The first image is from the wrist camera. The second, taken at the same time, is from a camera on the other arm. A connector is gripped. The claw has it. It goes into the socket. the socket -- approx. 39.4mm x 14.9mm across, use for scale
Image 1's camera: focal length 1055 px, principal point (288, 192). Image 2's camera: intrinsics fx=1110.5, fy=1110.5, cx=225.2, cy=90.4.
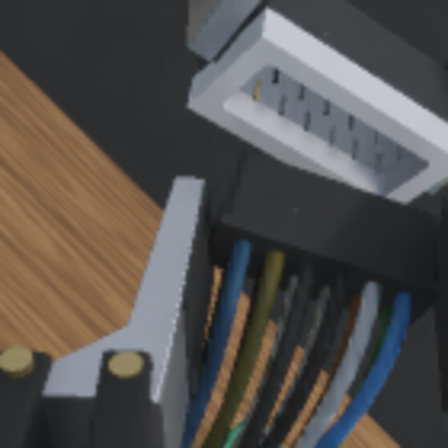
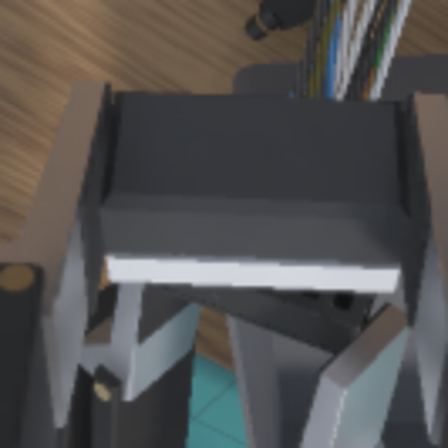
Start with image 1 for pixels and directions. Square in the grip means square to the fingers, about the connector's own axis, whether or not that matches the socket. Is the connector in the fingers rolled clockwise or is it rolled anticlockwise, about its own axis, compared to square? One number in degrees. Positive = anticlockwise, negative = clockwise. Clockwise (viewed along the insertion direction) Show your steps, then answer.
Across its leading end, its midline runs from (232, 168) to (430, 235)
Square in the fingers, that would run from (228, 187) to (440, 217)
So it's rolled about 19° clockwise
=> -19
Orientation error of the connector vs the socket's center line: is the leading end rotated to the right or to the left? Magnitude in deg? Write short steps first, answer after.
Leading end at (333, 202)
10 mm back along its center line: (324, 248)
If it were straight, that would be at (329, 246)
The difference has a component of 4.3 px to the left
At about 5.66 px/mm, that's 4.3 / 5.66 = 0.8 mm
Its tail end leans asin(0.8 / 10) = 5° that way, so its leading end points to the right
=> Right, 5 degrees
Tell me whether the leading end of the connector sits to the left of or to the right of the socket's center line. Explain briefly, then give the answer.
Leading end at (333, 202), socket at (328, 135)
Gap along the axis ≈ 13.3 mm
Pushed straight in, it lands at (337, 148)
Its miss has a component of 10.9 px to the right
Scale that way ≈ 5.29 px/mm
Offset = 10.9 / 5.29 = 2.1 mm
=> Right
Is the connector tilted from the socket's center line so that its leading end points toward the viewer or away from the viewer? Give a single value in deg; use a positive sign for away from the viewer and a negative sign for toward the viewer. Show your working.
If it were straight, the connector would be seen about 52° from end-on
It's seen about 56° from end-on
Its tail end leans 56 - 52 = 4° away from the viewer, so its leading end points toward the viewer
=> -4
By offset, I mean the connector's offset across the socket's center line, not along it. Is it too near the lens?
No
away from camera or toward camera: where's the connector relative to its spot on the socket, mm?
away from camera, 3.2 mm
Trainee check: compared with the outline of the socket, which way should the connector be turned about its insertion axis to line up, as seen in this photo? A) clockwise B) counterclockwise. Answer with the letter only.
A
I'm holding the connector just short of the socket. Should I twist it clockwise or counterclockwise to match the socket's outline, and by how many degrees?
Clockwise, 18 degrees.
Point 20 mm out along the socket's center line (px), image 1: (319, 219)
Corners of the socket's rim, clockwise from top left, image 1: (219, 106), (267, 62), (432, 164), (380, 199)
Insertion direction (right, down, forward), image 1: [0.10, -0.77, 0.63]
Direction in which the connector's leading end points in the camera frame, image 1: [0.17, -0.81, 0.55]
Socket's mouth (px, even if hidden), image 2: (253, 226)
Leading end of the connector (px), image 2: (271, 259)
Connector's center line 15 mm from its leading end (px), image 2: (268, 290)
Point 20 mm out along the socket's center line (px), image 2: (251, 282)
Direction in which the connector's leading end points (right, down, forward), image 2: [0.01, -0.54, -0.84]
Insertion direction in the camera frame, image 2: [0.00, -0.63, -0.78]
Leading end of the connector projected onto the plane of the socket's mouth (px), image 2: (274, 220)
